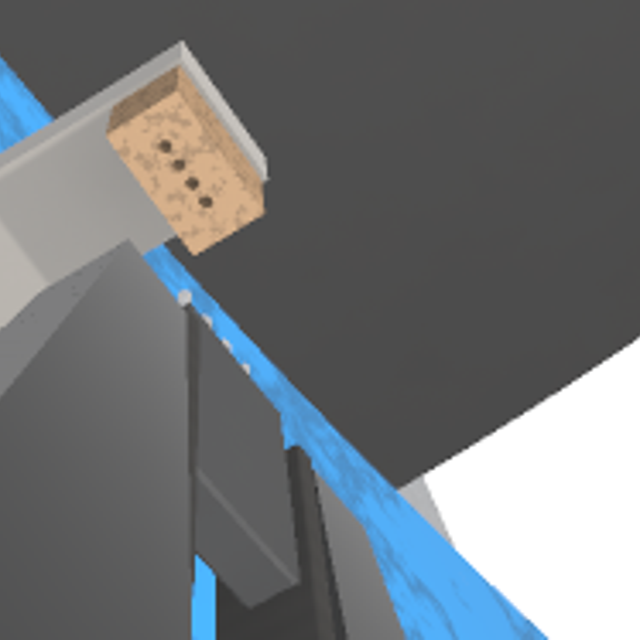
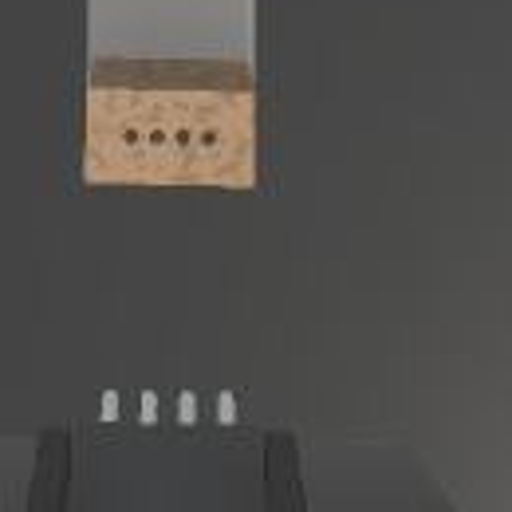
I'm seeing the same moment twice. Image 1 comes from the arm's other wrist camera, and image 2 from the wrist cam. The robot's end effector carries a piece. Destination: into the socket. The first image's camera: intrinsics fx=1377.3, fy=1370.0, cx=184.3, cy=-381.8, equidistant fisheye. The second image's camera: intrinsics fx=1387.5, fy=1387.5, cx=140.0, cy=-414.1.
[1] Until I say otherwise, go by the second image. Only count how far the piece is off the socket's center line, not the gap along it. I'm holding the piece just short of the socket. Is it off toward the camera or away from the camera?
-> It's off away from the camera.

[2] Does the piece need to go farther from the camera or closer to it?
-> Closer to the camera, by 3.4 mm.

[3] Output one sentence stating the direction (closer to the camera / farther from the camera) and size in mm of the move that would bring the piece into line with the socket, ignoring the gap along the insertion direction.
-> Move it 3.4 mm closer to the camera.
